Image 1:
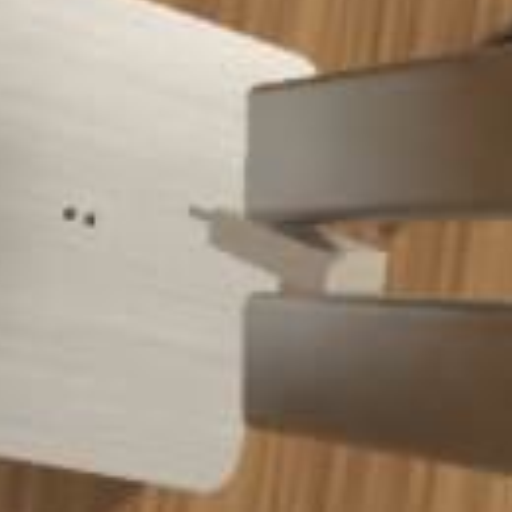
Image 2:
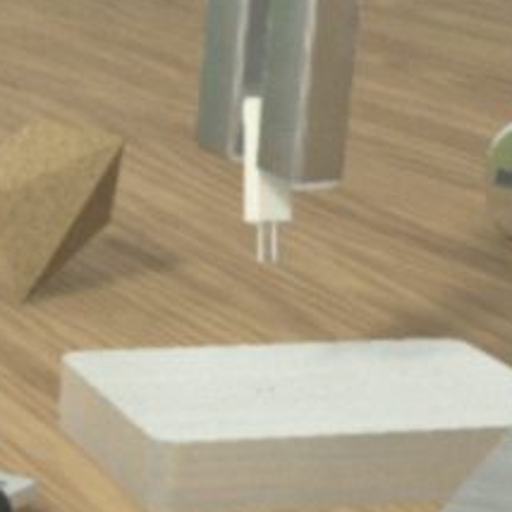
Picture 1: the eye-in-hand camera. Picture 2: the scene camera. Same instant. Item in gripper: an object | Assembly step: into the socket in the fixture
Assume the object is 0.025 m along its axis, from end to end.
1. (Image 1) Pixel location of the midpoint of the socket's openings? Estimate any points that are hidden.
[80, 217]

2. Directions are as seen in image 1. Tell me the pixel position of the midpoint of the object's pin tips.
[204, 211]

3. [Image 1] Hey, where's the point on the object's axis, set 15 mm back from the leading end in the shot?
[288, 247]

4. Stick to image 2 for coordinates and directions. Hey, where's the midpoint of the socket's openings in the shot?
[265, 389]

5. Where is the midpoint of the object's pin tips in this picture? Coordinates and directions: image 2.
[268, 261]

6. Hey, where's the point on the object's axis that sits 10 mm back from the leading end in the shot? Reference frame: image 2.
[267, 197]

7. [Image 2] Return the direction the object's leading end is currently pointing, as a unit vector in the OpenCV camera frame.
[0.01, 1.00, 0.10]

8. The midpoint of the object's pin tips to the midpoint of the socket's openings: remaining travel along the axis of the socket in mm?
21.3 mm

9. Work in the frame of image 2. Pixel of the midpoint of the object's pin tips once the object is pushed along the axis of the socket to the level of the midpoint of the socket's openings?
[258, 393]

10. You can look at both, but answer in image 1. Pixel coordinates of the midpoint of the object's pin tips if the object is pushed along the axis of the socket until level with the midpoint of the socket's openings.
[99, 203]

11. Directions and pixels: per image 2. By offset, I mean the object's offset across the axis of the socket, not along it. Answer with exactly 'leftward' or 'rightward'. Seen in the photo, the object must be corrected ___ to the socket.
rightward

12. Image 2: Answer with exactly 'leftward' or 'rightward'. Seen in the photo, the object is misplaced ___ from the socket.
leftward

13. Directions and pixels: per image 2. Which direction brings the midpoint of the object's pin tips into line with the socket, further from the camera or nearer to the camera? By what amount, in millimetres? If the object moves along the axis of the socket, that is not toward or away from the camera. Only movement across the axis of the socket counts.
further, 2.5 mm

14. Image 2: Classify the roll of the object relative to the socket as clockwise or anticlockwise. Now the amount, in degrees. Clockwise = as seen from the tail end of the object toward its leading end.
Can't tell exactly from this view: somewhere between 2° clockwise and 26° anticlockwise. A closer look or another angle would help.

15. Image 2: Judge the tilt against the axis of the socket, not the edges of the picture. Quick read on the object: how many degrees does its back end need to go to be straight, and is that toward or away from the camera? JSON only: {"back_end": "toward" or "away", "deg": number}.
{"back_end": "toward", "deg": 9}

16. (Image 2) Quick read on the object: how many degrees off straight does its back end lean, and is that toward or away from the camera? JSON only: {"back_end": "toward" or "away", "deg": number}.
{"back_end": "away", "deg": 9}

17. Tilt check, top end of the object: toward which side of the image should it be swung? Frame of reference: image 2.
Right

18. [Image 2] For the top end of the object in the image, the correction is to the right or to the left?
right

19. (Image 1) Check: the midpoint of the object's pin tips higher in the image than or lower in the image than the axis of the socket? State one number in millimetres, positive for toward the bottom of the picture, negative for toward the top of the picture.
-1.6
